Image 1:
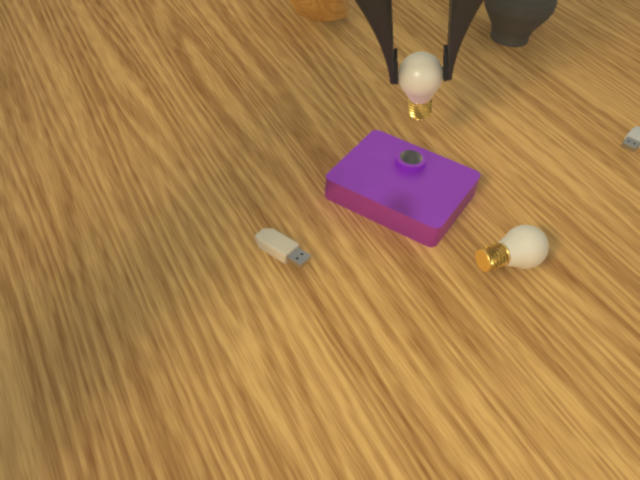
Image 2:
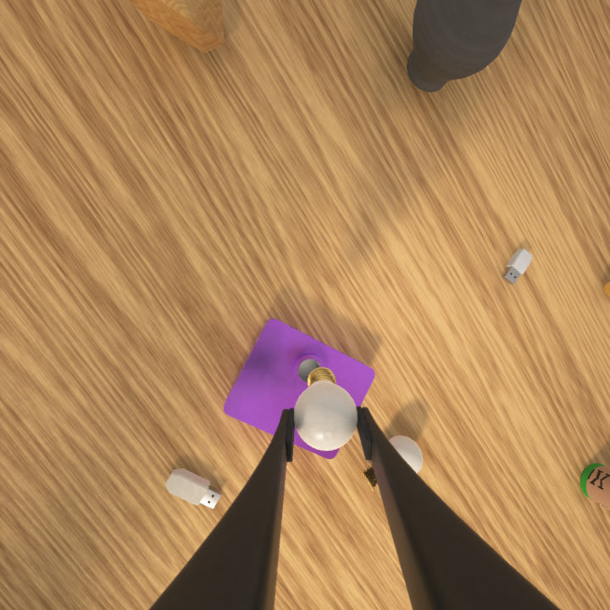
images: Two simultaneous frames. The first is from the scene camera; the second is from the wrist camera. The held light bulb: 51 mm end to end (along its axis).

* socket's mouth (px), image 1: (411, 157)
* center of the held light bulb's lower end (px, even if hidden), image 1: (420, 112)
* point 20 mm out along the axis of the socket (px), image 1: (415, 135)
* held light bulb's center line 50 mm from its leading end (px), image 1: (420, 59)
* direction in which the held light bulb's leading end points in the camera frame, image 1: [0.13, 0.53, 0.84]
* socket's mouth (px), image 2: (309, 370)
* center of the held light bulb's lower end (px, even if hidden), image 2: (321, 379)
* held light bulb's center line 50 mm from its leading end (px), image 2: (327, 434)
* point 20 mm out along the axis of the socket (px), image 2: (315, 377)
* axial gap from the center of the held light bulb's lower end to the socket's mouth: 38 mm
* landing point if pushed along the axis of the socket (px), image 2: (310, 365)
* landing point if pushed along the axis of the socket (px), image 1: (411, 153)

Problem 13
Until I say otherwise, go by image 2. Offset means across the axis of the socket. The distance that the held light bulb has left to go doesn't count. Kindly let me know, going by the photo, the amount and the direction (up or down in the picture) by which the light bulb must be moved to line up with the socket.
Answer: Down, 4 mm

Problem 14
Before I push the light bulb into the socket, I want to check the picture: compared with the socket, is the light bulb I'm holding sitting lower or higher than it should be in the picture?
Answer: higher

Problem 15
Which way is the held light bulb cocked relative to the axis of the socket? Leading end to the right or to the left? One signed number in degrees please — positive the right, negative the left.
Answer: 9

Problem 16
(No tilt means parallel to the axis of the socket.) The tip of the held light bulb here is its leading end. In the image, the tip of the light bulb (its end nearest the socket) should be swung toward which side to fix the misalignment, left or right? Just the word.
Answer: left

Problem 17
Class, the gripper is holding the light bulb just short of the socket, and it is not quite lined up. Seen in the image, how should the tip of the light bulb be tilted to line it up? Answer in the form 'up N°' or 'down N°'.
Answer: down 13°

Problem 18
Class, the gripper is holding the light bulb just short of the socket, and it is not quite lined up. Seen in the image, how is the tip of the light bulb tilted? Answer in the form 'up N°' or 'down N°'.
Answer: up 13°

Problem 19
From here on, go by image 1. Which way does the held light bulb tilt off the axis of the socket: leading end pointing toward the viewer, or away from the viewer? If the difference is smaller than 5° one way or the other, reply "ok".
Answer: away

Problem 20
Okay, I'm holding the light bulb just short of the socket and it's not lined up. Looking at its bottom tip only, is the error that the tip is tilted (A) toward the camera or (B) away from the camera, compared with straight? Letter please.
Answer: B
